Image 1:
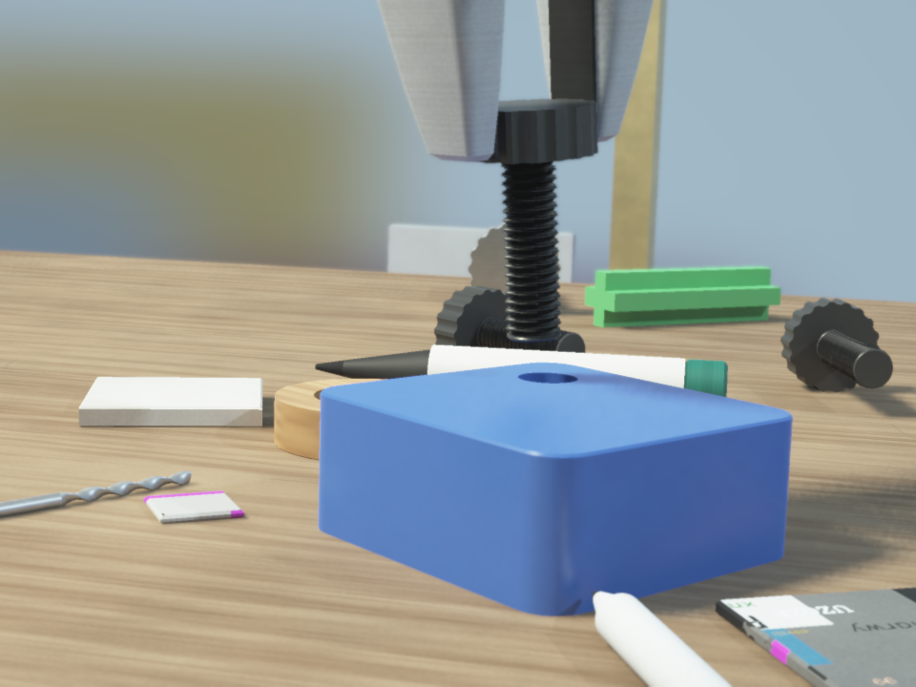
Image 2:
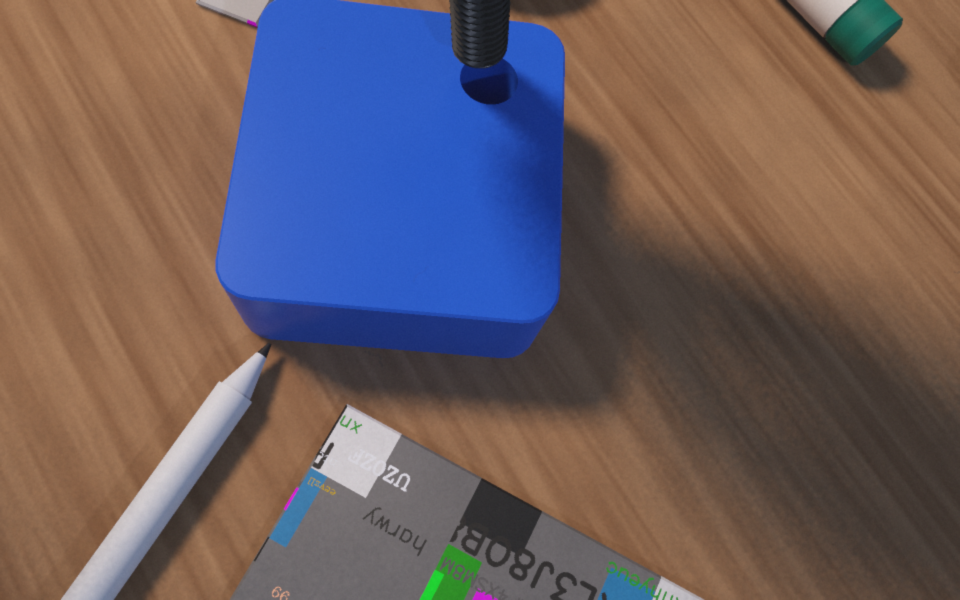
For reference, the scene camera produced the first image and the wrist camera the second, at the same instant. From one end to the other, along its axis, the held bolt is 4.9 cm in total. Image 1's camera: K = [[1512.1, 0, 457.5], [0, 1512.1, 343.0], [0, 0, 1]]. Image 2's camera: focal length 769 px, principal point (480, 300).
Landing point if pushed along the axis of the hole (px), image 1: (532, 378)
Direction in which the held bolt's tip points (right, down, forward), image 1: [0.04, 0.97, 0.23]
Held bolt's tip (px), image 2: (480, 46)

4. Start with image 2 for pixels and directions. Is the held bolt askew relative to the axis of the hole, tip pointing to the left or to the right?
Right

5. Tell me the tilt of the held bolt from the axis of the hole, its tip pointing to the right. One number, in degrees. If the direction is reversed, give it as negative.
6
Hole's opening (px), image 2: (489, 79)
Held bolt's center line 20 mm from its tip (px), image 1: (531, 244)
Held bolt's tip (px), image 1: (534, 336)

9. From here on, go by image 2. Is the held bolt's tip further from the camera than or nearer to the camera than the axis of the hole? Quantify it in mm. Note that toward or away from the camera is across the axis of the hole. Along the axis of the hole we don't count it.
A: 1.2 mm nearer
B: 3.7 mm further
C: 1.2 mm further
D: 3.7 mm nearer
C

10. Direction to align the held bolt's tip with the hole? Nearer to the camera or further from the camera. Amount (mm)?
1.2 mm nearer
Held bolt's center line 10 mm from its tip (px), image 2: (480, 14)
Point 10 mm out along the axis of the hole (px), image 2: (494, 50)
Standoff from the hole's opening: 9.0 mm
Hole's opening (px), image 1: (547, 377)

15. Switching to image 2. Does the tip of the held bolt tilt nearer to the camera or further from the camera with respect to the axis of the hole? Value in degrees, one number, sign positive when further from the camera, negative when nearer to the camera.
1
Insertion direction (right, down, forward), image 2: [-0.11, 0.32, 0.94]
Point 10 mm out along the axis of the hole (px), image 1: (549, 331)

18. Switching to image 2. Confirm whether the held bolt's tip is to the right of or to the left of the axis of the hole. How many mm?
3.2 mm left

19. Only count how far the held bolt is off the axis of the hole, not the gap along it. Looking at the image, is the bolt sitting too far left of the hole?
Yes
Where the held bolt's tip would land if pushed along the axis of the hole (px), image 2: (475, 71)
